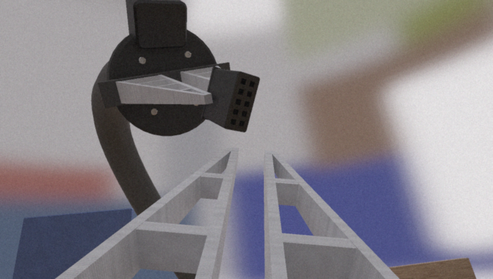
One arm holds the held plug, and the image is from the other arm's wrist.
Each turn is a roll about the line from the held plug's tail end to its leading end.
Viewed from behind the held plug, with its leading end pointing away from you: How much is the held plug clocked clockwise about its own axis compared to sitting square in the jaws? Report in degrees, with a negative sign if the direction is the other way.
-24

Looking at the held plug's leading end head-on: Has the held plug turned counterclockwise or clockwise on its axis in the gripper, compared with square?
Clockwise
